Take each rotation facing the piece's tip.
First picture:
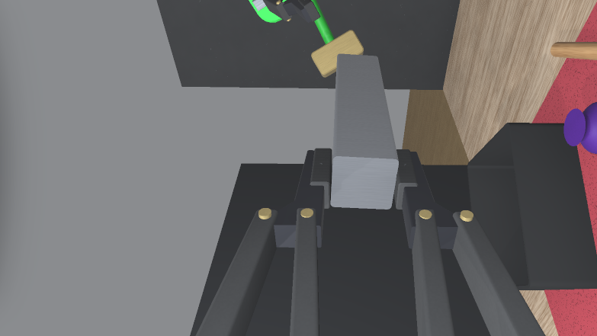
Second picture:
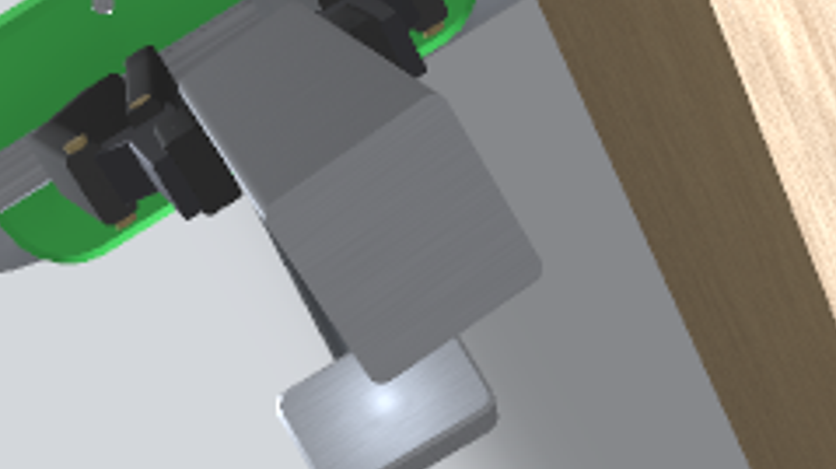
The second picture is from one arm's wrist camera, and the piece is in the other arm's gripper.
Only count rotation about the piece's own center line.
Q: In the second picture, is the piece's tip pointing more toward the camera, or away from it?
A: toward

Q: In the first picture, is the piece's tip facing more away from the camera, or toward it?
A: away
